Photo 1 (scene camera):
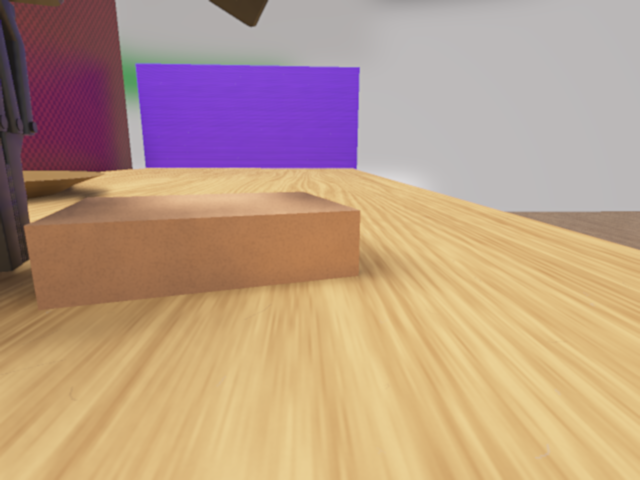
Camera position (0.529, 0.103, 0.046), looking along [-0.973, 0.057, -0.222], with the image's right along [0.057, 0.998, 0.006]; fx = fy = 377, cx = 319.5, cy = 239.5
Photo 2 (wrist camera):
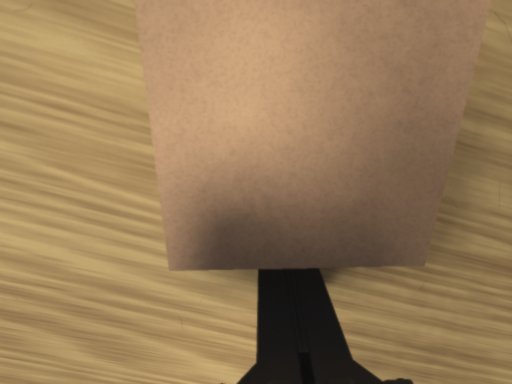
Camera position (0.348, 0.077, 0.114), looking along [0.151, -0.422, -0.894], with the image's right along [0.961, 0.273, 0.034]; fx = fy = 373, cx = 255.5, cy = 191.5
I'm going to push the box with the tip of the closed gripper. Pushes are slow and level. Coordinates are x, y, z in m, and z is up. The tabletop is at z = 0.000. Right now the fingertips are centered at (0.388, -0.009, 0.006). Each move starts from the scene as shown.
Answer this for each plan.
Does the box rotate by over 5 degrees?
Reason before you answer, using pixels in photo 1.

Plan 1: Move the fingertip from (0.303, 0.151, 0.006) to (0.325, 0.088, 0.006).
Center of mass: (210, 233)
Path: (376, 221) to (271, 229)
Looking along the push, its line passes 0.032 m right of the center of mass.
Pushing on the right turns it counterclockwise.
Answer: Yes

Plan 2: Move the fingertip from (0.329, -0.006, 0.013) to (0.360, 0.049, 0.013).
Center of mass: (210, 233)
Path: (88, 219) to (178, 230)
Looking along the push, its line passes 0.001 m right of the center of mass.
The fingertip meets that side 45° from head-on, so it slides along it, and the force ends up right of the center of mass.
That turns it counterclockwise.
Answer: Yes
